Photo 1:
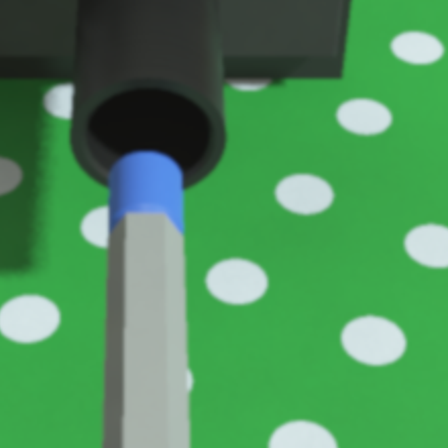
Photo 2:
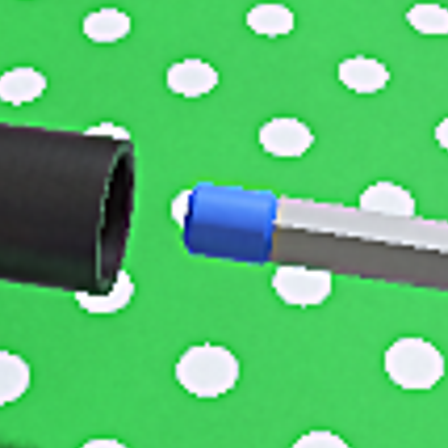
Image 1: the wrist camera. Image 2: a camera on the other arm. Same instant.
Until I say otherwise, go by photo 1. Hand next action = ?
It's lined up and straight, so guide it straight in.
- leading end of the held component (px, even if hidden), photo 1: (145, 174)
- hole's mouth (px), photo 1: (148, 139)
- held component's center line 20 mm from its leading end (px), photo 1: (145, 289)
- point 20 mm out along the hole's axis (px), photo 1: (148, 247)
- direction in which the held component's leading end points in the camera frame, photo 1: [0.00, -0.68, 0.73]
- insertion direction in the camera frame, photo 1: [0.00, -0.69, 0.72]
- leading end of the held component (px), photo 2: (188, 218)
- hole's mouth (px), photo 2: (117, 217)
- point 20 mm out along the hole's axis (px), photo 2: (268, 241)
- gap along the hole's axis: 10 mm
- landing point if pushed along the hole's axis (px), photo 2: (115, 207)
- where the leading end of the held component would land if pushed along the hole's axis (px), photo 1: (145, 125)

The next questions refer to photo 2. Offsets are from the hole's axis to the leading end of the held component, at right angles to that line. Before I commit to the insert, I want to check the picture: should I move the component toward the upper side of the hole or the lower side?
Move it toward the lower side in the picture.

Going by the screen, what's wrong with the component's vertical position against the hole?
It's high

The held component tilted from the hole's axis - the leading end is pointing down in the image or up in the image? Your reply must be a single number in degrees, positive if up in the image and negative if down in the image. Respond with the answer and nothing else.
-1
